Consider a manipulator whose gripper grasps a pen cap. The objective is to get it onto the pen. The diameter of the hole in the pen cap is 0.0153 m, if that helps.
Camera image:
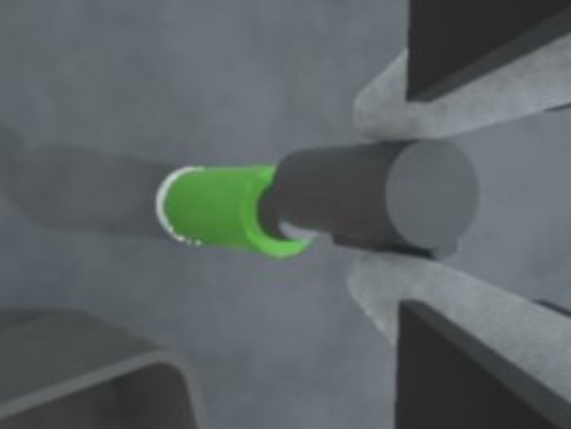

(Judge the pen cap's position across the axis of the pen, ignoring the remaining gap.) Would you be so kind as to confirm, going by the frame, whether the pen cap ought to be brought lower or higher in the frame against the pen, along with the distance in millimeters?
Lower, 5.2 mm

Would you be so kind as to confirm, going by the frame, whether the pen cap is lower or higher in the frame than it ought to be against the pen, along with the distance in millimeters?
Higher, 5.2 mm

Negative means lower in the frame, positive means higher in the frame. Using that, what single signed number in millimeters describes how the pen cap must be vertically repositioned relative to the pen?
-5.2 mm

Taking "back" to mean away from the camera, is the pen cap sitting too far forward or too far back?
too far forward

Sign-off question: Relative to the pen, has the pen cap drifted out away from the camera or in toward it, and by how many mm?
In toward the camera, 2.6 mm

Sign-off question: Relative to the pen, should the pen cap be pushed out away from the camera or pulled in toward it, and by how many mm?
Out away from the camera, 2.6 mm

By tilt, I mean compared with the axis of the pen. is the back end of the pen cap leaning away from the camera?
no
